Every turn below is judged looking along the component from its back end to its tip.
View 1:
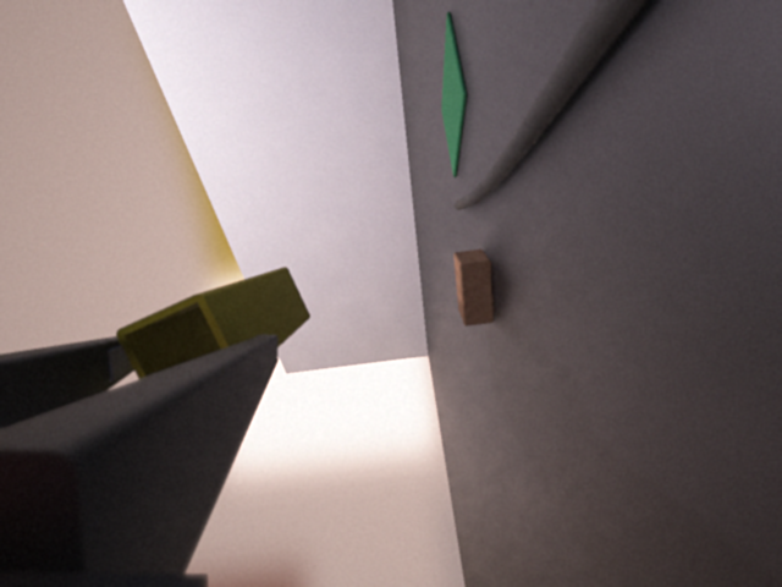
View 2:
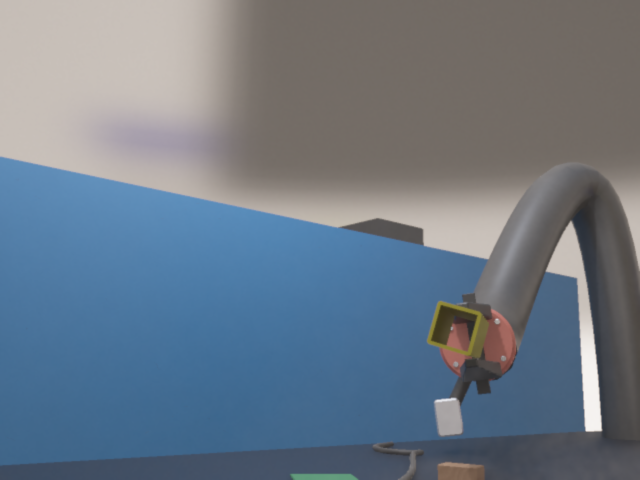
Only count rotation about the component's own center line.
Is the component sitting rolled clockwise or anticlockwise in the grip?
anticlockwise

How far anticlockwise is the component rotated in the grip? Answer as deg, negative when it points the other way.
+24
